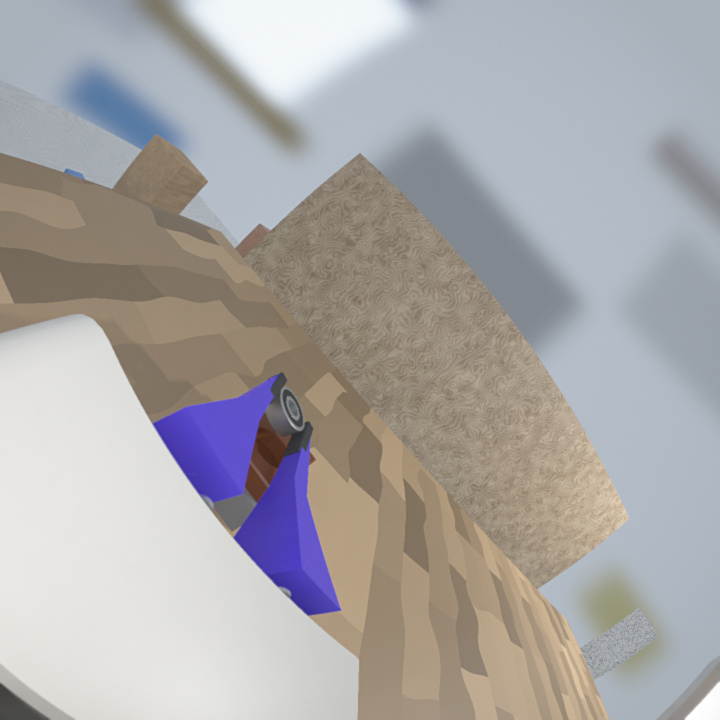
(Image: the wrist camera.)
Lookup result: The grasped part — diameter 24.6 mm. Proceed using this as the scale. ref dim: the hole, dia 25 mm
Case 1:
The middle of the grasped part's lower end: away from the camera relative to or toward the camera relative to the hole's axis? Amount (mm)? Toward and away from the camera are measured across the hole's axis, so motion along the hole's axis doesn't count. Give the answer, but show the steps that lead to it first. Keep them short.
Leading end at [277, 414], hole at [272, 447]
Gap along the axis ≈ 9.5 mm
Pushed straight in, it lands at [265, 425]
Its miss has a component of 9.9 px away from the camera
Scale that way ≈ 0.97 px/mm
Offset = 9.9 / 0.97 = 10.2 mm
Answer: Away, 10.2 mm
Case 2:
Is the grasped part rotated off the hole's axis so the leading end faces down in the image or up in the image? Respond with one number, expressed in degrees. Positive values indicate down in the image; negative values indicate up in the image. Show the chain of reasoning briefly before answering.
Leading end at [277, 414]
10 mm back along its center line: [293, 407]
If it were straight, that would be at [290, 403]
The difference has a component of 5.8 px down in the image
At about 1.97 px/mm, that's 5.8 / 1.97 = 2.9 mm
Its rear end leans asin(2.9 / 10) = 17° that way, so its leading end points up in the image
Answer: -17
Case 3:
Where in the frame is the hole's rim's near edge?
[262, 457]
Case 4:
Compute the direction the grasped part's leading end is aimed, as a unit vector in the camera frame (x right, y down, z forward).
[-0.91, 0.39, 0.12]
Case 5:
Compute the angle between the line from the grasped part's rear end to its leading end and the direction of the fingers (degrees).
90 degrees
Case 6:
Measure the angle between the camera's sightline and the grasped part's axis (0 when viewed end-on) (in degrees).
66 degrees
